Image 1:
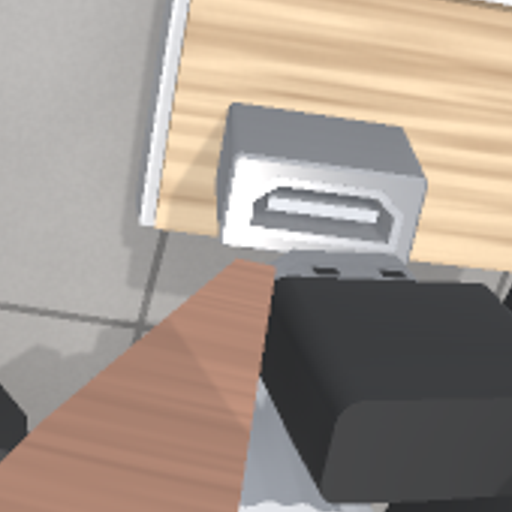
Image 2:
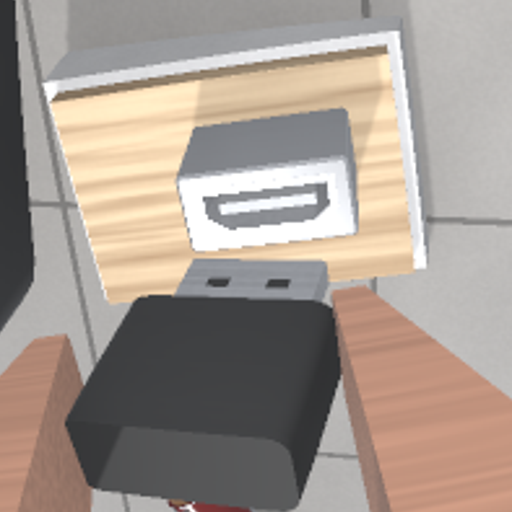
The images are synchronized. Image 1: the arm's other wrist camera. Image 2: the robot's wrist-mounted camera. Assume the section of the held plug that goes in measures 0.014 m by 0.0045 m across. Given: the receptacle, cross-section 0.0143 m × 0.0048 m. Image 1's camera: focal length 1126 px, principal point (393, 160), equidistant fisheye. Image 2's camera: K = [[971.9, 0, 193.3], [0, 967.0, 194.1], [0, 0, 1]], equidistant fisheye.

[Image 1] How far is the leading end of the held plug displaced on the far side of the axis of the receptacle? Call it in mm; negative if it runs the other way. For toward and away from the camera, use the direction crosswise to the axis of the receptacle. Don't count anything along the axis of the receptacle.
-1

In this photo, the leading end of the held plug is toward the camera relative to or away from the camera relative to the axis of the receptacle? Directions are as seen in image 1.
Toward

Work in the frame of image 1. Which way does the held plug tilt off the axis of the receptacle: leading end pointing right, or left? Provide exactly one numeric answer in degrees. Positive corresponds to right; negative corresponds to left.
-11.2

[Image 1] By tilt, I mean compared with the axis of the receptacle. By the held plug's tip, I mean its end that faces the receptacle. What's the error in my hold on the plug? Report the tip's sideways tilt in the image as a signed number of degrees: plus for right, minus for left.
-11.2°
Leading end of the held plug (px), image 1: (338, 273)
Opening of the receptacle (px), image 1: (324, 213)
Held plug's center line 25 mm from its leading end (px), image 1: (451, 435)
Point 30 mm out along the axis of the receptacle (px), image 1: (368, 388)
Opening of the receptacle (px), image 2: (267, 207)
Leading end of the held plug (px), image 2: (262, 276)
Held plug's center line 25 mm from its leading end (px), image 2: (184, 451)
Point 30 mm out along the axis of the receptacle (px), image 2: (241, 371)
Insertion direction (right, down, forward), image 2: [0.14, -0.47, 0.87]
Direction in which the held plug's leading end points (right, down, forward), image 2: [0.31, -0.52, 0.79]
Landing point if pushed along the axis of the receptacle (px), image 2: (271, 212)
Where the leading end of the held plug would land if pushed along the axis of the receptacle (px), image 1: (321, 206)
